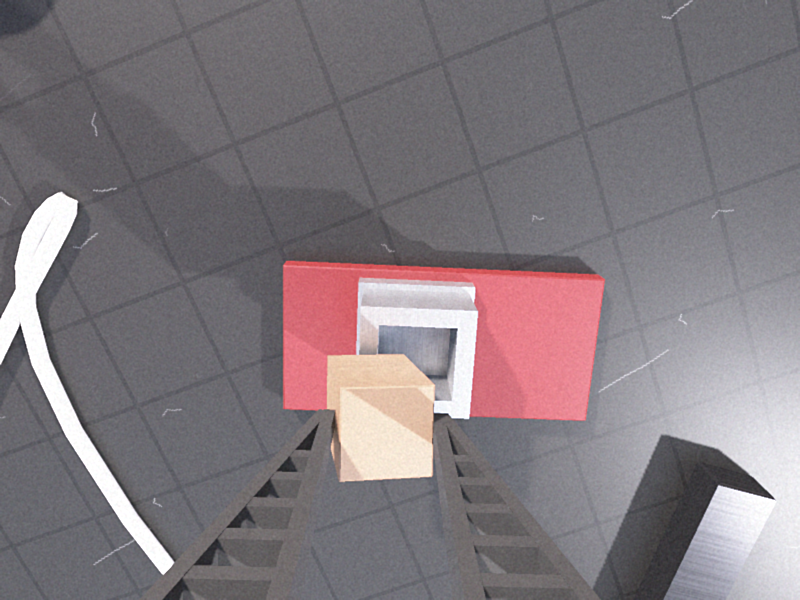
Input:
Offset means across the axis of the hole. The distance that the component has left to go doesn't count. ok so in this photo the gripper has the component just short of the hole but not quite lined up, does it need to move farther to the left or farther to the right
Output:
farther to the right

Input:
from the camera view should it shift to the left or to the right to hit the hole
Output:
to the right

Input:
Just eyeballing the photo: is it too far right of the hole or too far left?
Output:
It's too far left.

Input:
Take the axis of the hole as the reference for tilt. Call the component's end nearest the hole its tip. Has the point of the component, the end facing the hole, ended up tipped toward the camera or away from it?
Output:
Away from it

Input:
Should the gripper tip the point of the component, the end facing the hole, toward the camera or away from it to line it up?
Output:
Toward the camera

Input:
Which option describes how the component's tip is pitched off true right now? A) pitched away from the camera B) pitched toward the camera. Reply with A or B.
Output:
A

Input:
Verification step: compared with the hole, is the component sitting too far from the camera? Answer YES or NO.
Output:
YES

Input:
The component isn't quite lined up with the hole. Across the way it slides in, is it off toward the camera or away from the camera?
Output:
away

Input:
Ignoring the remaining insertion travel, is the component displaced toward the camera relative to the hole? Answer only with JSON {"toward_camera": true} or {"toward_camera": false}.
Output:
{"toward_camera": false}

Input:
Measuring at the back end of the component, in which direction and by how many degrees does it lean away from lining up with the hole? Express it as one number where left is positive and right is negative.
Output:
-10°

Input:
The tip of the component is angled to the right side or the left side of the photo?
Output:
It is angled to the left side.
